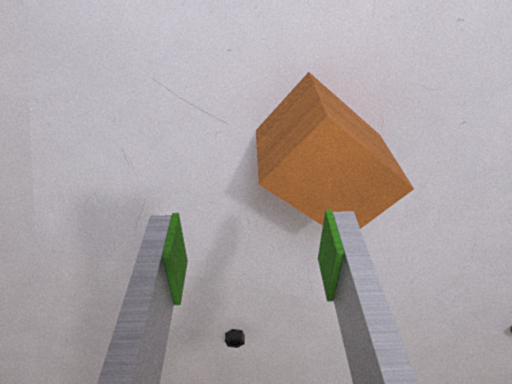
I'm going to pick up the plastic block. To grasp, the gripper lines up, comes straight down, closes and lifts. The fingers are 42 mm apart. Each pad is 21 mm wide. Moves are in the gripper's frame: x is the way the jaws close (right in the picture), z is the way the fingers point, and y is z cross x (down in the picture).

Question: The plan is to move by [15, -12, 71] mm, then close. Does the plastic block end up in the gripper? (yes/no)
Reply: no
